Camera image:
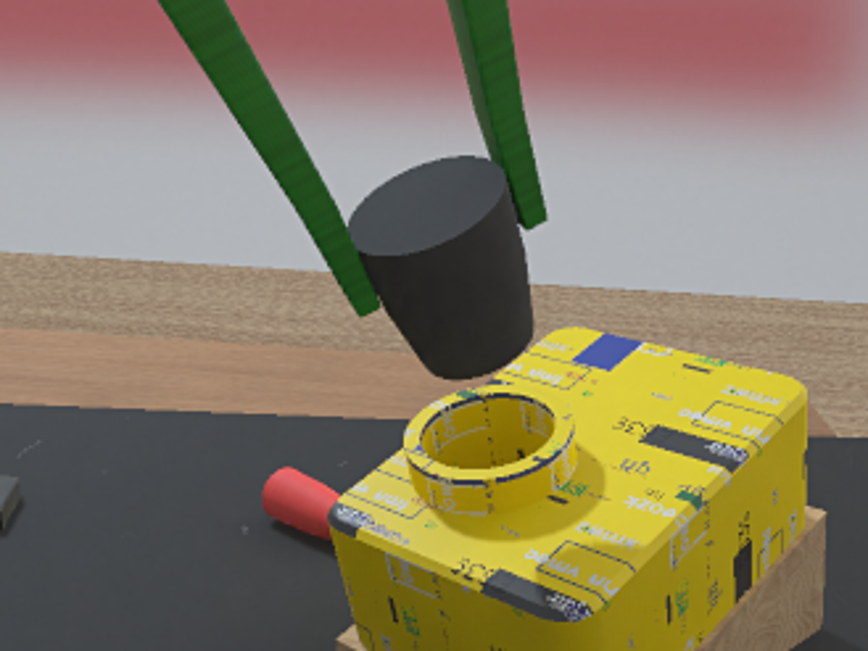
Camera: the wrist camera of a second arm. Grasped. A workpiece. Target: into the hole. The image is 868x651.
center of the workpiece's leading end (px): (477, 341)
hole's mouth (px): (487, 429)
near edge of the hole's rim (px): (493, 468)
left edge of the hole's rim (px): (419, 440)
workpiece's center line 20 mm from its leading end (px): (449, 268)
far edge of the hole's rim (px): (481, 394)
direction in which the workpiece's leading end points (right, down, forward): [0.37, 0.68, 0.63]
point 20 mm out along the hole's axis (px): (475, 356)
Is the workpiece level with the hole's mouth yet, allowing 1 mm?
no
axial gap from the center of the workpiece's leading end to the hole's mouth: 26.4 mm
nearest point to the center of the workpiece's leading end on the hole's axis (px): (471, 331)
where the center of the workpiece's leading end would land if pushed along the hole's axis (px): (493, 440)
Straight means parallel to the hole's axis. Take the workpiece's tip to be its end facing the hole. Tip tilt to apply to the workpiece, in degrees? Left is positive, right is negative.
+10.0°
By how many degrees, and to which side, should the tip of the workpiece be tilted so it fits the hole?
10.0° to the left
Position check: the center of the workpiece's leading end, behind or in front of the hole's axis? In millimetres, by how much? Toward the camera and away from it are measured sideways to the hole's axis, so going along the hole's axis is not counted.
4.8 mm in front
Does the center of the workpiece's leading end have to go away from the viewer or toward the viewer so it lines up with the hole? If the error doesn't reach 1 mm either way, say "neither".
away
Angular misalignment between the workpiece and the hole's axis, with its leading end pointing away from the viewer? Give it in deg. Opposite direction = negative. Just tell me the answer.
6.6
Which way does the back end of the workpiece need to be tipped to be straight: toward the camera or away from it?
The back end needs to be tipped away from the camera.
